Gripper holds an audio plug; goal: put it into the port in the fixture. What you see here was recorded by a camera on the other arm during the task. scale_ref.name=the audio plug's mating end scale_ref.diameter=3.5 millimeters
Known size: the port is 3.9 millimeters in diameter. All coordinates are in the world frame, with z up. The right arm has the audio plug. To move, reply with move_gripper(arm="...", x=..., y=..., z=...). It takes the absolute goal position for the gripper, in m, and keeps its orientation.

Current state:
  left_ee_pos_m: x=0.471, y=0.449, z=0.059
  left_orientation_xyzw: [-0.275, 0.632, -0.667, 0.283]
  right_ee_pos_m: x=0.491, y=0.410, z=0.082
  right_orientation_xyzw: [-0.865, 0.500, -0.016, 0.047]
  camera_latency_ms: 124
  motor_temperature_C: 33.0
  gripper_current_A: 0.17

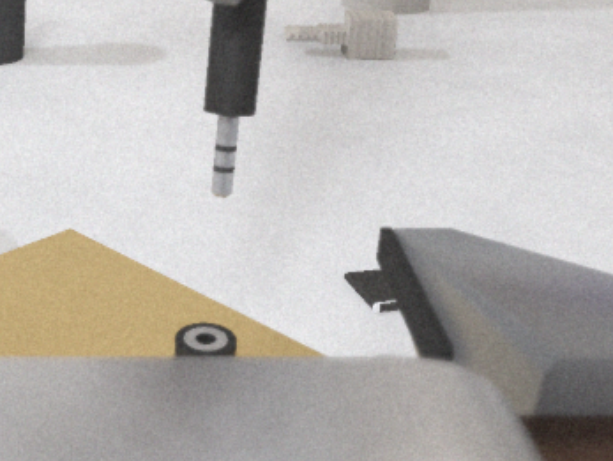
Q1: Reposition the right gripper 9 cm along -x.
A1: move_gripper(arm="right", x=0.401, y=0.410, z=0.082)
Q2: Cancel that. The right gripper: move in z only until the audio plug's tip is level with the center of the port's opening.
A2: move_gripper(arm="right", x=0.491, y=0.410, z=0.054)
